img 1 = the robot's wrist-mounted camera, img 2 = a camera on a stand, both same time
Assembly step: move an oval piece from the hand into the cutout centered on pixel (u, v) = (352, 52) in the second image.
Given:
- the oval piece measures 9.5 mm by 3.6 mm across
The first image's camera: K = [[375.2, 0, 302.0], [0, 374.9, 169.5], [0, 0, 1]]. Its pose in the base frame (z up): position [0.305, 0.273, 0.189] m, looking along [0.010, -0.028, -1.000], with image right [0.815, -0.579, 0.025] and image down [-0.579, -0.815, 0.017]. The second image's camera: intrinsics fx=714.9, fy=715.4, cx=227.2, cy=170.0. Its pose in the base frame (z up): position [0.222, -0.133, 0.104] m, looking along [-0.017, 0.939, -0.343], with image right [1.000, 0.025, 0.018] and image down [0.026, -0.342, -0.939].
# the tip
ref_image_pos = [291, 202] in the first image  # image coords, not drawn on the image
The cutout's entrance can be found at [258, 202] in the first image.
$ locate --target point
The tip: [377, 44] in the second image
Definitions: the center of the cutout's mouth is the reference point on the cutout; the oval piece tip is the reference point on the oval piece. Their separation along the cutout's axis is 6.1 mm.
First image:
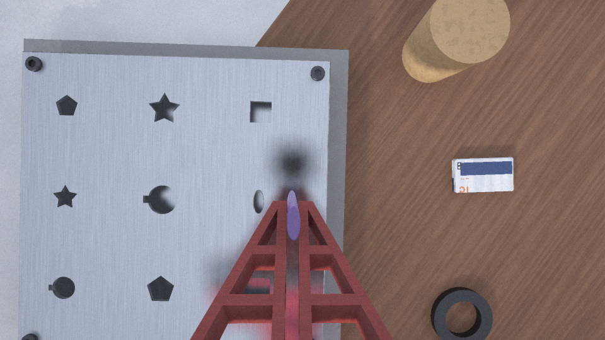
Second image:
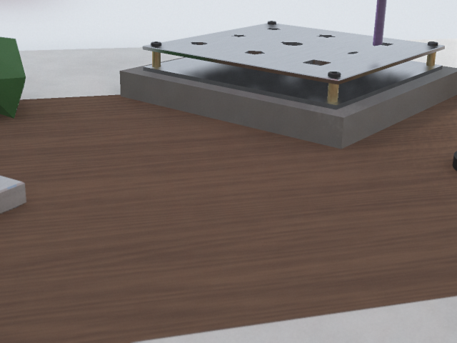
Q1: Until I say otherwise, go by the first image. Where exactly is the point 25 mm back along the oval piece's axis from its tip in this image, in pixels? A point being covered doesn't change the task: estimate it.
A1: [292, 210]

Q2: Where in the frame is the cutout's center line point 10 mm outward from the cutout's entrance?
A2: [256, 204]

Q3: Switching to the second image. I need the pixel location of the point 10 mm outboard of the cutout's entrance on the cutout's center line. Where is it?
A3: [354, 34]

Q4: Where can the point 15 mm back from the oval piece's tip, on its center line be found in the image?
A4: [380, 17]

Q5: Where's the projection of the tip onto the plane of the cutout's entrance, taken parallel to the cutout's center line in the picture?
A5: [376, 55]

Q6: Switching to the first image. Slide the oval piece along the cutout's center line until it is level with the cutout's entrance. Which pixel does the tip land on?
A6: [291, 200]

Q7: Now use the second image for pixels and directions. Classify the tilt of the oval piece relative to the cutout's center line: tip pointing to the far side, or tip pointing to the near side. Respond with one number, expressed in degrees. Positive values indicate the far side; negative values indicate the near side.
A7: 1

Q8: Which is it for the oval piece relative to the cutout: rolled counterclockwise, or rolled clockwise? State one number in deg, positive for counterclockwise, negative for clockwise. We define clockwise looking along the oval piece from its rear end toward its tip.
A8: 1

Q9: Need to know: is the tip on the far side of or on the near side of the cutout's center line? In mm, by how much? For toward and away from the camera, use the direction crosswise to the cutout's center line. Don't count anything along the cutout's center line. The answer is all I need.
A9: 6 mm to the near side
